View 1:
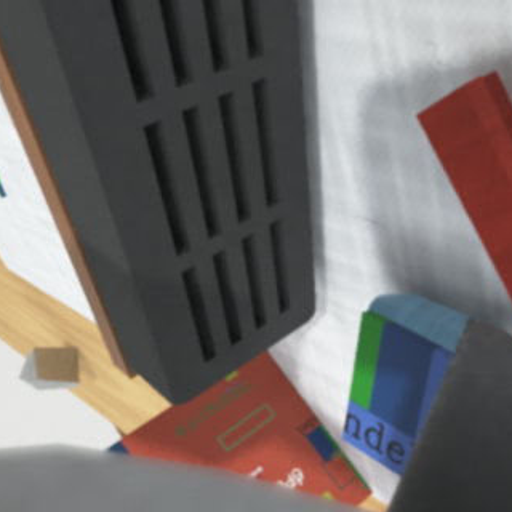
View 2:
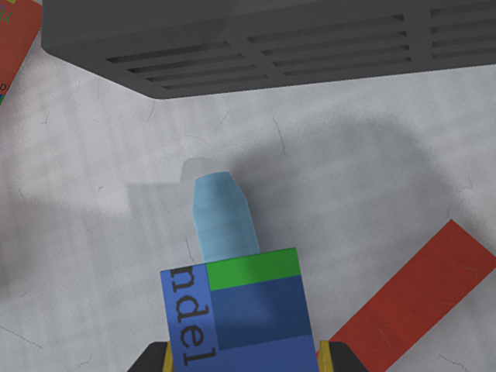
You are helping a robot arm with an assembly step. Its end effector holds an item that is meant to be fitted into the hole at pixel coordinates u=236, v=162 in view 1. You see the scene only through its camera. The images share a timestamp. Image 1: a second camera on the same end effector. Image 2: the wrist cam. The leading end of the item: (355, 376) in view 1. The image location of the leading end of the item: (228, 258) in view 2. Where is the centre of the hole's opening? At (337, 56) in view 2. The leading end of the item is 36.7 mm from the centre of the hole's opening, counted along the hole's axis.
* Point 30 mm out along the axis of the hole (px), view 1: (363, 249)
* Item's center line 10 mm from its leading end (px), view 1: (400, 402)
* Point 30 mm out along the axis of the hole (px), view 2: (339, 220)
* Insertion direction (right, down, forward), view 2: [0.00, -1.00, 0.07]
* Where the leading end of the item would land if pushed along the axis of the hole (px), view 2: (229, 54)
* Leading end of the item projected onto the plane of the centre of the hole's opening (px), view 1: (211, 265)
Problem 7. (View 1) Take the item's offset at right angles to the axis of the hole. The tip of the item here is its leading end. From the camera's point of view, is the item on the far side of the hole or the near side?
The far side
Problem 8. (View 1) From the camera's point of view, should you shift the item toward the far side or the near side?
The near side
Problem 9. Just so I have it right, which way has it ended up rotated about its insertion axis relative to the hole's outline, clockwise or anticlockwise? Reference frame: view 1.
Clockwise
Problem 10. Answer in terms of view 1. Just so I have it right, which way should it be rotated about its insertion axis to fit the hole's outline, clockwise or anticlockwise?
Anticlockwise
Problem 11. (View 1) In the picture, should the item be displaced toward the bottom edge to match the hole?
No
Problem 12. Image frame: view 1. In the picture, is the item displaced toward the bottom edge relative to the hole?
Yes
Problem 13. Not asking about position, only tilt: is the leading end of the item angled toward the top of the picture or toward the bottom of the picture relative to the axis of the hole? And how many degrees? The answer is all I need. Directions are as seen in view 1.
Down, 7 degrees
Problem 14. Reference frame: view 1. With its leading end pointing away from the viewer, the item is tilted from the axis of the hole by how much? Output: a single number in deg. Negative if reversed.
8
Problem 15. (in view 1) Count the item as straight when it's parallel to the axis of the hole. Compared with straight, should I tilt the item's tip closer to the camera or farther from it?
Closer to the camera.
